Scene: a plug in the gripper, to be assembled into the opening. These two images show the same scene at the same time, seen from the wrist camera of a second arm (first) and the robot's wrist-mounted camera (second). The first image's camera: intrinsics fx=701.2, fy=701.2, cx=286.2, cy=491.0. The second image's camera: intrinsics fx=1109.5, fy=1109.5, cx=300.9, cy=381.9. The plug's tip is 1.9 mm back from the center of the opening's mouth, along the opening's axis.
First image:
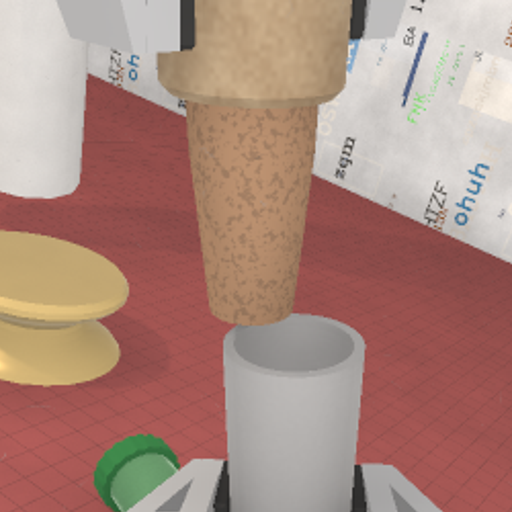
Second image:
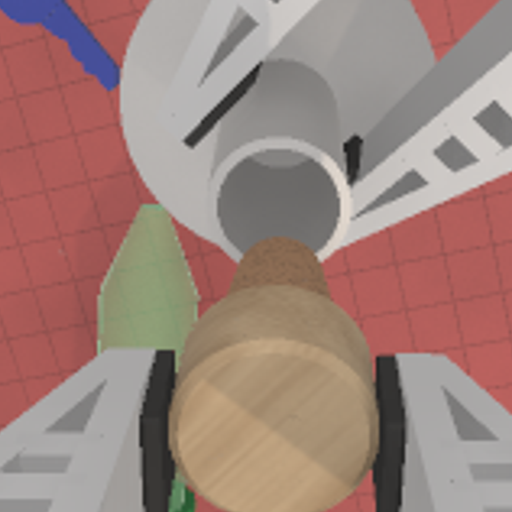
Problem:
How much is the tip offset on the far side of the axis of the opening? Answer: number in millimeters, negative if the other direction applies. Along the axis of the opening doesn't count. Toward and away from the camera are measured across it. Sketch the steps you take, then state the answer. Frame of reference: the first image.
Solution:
The first image: tip at (251, 307), opening at (294, 343)
The second image: tip at (279, 277), opening at (278, 208)
Let g be the gap along the axis, d the offset away from the first image's camera, and s the offset to the right in the first image
s ≈ -5.5 mm
In the first image it looks 4.4 mm out along the axis: 0.9 g + 0.44 d + 0.01 s = 4.4
In the second image it looks 0.3 mm across the axis (right is positive): -0.62 d - 0.78 s = 0.3
Solving: g = 1.8 mm, d = 6.4 mm
Final answer: +6.4

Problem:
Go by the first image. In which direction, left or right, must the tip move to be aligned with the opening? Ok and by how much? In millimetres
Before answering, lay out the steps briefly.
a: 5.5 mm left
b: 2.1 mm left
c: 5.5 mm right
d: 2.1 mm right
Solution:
Tip at (251, 307), opening at (294, 343)
Gap along the axis ≈ 1.9 mm
Pushed straight in, it lands at (251, 321)
Its miss has a component of 42.4 px left
Scale that way ≈ 7.74 px/mm
Offset = 42.4 / 7.74 = 5.5 mm
Final answer: c

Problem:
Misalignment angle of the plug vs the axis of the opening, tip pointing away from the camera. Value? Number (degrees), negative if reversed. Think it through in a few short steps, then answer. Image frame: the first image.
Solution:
Tip at (251, 307)
30 mm back along its center line: (252, 36)
If it were straight, that would be at (246, 35)
The difference has a component of 0.4 px closer to the camera
At about 1.0 px/mm, that's 0.4 / 1.0 = 0.4 mm
Its rear end leans asin(0.4 / 30) = 1° that way, so its tip points farther from the camera
Final answer: +1

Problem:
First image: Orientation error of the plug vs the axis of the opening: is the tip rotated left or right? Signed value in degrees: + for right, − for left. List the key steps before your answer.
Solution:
Tip at (251, 307)
30 mm back along its center line: (252, 36)
If it were straight, that would be at (246, 35)
The difference has a component of 6.5 px right
At about 9.57 px/mm, that's 6.5 / 9.57 = 0.7 mm
Its rear end leans asin(0.7 / 30) = 1° that way, so its tip points left
Final answer: -1

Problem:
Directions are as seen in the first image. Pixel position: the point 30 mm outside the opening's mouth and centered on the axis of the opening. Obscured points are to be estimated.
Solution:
(299, 65)

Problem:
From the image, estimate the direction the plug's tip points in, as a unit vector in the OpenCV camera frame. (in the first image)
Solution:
[-0.04, 0.78, 0.62]

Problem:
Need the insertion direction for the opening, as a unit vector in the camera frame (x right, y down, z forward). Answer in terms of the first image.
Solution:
[-0.01, 0.79, 0.61]

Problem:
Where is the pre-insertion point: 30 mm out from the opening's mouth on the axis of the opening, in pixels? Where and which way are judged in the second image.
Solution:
(276, 315)

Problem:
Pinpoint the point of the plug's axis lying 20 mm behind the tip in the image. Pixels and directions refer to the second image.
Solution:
(277, 348)

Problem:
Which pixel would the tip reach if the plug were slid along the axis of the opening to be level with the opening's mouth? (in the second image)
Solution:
(280, 271)
